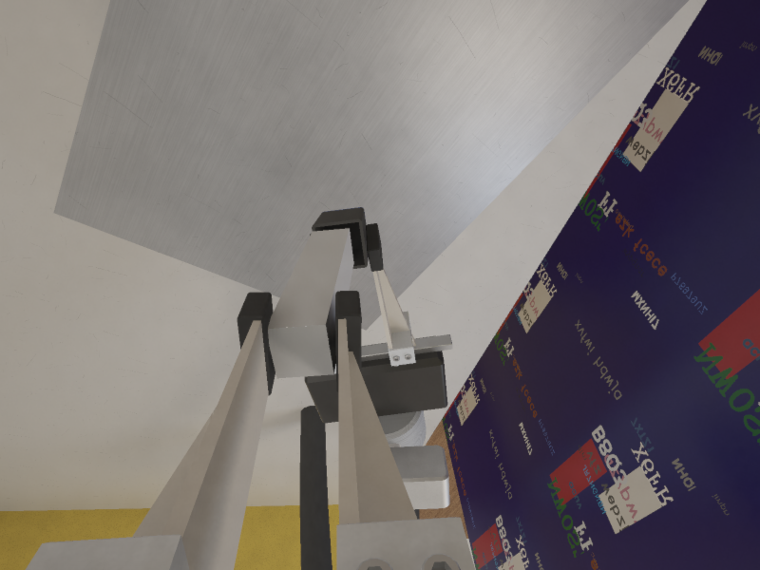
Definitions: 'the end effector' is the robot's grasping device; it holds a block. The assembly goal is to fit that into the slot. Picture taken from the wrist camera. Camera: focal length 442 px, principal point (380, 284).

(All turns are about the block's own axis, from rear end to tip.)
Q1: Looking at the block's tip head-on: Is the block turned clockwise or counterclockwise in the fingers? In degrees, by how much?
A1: clockwise, 7 degrees
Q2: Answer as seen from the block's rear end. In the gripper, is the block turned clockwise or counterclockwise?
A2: counterclockwise
